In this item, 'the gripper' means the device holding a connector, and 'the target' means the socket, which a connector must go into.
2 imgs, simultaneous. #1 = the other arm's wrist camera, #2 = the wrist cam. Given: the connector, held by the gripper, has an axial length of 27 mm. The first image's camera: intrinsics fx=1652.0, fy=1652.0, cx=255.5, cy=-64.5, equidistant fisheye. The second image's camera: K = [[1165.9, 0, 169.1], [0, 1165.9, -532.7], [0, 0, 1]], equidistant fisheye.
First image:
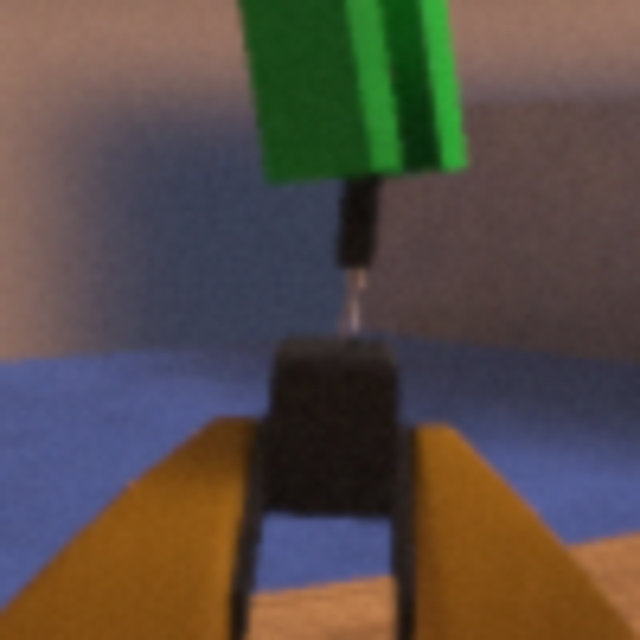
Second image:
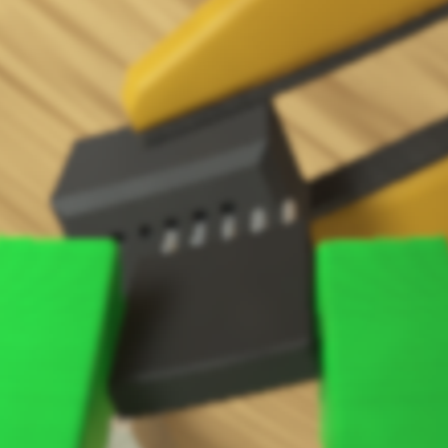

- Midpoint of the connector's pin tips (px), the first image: x=349, y=330
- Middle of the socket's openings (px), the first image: x=350, y=346
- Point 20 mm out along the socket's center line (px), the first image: x=360, y=152
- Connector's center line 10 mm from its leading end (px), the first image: x=358, y=230
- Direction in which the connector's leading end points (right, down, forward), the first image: [-0.10, 0.99, -0.12]
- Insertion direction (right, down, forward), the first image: [-0.05, 0.99, -0.13]
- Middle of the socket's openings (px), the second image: x=173, y=224
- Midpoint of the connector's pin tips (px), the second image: x=231, y=222
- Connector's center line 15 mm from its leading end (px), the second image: x=221, y=304
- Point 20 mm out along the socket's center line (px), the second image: x=151, y=345
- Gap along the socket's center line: 2 mm
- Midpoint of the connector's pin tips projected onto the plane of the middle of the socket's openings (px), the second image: x=231, y=211
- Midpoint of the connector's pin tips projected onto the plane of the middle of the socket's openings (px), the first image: x=348, y=352
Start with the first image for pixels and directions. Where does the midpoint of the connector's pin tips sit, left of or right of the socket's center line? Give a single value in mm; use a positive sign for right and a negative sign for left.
0
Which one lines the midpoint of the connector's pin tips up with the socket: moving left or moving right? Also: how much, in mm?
0 mm
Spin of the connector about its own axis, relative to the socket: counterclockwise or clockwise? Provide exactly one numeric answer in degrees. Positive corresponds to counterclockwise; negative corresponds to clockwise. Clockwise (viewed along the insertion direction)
-2
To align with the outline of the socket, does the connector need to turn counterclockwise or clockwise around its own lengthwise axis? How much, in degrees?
2° counterclockwise
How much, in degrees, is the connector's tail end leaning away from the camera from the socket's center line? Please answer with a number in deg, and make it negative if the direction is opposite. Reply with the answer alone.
0
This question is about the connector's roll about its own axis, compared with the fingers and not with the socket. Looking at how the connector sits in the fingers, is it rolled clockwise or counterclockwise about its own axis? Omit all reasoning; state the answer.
Counterclockwise
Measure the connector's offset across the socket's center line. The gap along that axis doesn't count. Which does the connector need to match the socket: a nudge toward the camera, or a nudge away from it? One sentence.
It needs a nudge away from the camera.
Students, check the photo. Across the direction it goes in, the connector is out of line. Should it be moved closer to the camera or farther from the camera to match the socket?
Farther
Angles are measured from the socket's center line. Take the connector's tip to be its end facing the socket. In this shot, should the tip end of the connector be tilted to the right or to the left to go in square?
It should be tilted to the right.
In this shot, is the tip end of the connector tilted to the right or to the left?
It's tilted to the left.
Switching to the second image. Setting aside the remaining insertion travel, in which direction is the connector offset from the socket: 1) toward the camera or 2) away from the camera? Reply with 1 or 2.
1
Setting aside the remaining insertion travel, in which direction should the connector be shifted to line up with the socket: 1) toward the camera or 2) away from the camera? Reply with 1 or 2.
2
